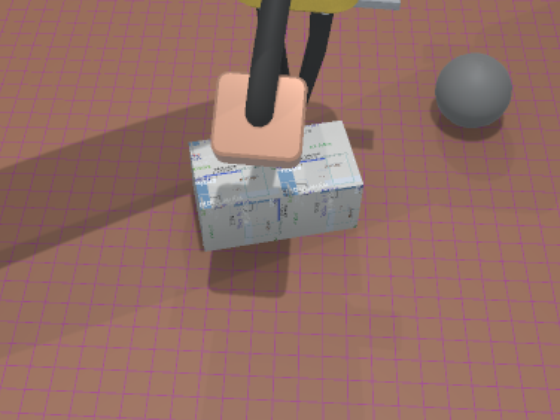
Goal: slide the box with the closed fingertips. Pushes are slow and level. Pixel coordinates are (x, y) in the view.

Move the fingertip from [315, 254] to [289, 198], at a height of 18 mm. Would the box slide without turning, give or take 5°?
No
